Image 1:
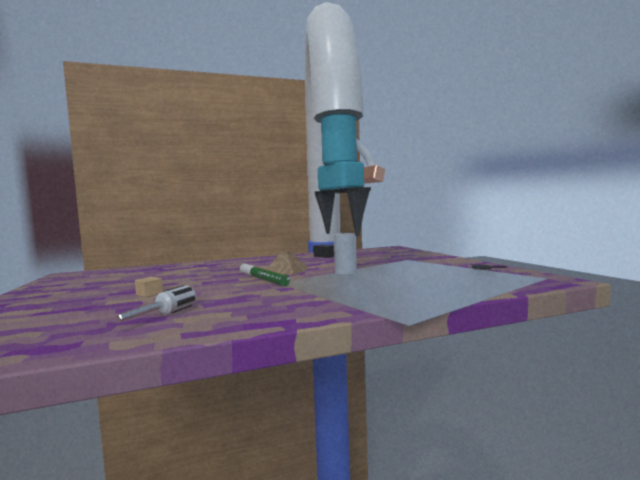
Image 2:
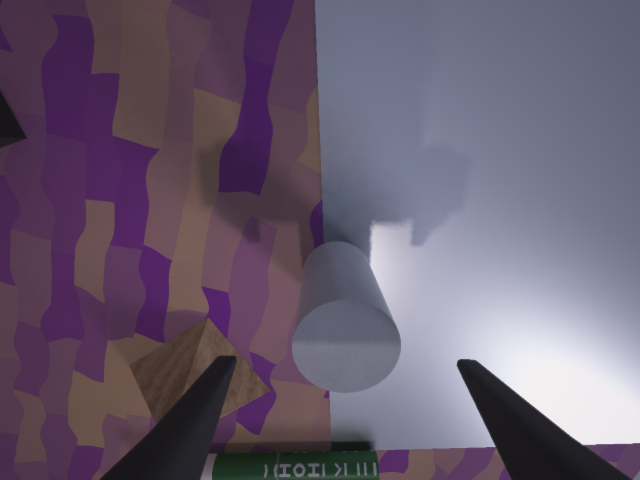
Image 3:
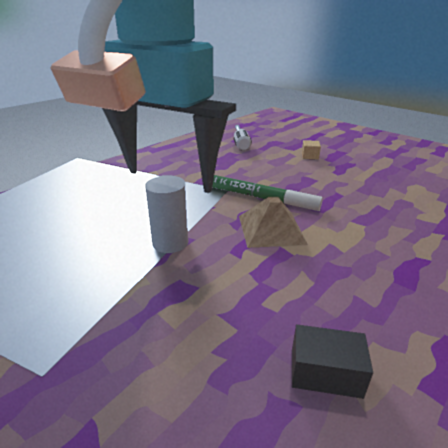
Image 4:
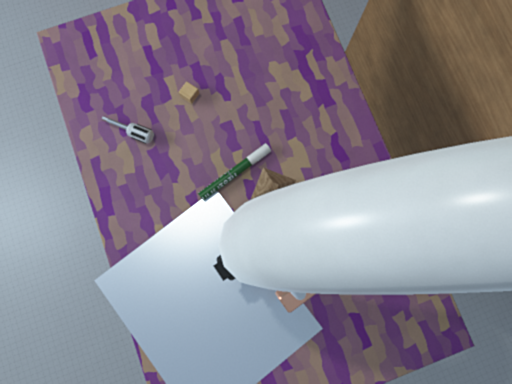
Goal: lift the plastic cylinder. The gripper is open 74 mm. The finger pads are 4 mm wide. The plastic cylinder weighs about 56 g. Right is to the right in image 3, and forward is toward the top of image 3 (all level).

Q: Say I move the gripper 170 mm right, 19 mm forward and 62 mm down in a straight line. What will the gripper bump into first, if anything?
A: The wooden pyramid
